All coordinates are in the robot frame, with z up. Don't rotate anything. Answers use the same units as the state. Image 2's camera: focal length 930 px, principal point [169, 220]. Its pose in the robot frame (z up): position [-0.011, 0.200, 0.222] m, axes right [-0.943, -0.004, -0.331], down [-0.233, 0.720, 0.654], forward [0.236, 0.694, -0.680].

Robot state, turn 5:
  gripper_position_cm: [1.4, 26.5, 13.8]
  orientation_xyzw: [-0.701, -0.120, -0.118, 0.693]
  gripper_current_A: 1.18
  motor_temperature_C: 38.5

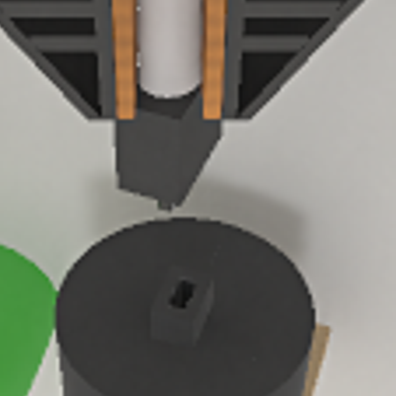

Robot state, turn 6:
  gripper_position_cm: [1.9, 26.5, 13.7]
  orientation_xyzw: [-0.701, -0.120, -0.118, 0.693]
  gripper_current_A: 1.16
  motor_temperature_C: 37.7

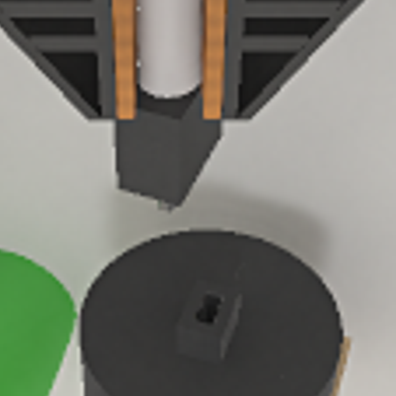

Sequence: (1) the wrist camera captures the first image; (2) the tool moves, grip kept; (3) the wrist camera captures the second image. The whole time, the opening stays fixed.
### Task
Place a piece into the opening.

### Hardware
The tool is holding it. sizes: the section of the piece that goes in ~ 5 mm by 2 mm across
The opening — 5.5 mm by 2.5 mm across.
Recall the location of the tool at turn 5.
[1.4, 26.5, 13.8]

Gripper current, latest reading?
1.16 A
